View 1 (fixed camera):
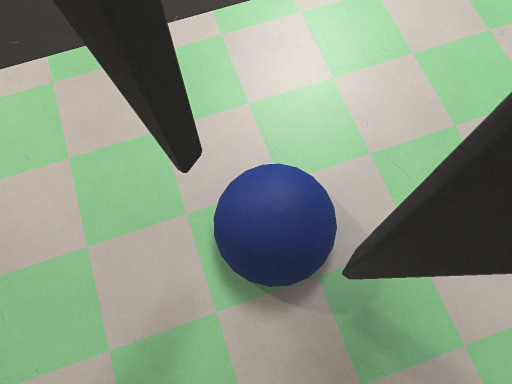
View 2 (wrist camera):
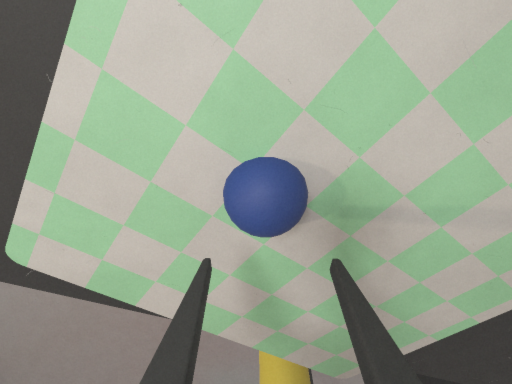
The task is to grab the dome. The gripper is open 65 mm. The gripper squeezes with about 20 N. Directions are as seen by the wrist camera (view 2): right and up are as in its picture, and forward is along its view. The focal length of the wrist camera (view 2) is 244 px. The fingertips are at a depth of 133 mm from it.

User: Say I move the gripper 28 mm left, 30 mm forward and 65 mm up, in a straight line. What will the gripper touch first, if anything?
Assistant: The dome

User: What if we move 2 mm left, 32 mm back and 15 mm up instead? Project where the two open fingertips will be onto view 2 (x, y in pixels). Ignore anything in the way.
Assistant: (191, 249) and (348, 250)

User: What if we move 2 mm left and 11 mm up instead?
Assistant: (207, 242) and (326, 243)

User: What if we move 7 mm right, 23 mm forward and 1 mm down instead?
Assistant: (229, 254) and (331, 255)

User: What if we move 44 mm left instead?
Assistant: (129, 263) and (249, 264)

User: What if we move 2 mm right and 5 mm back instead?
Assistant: (212, 266) and (337, 267)
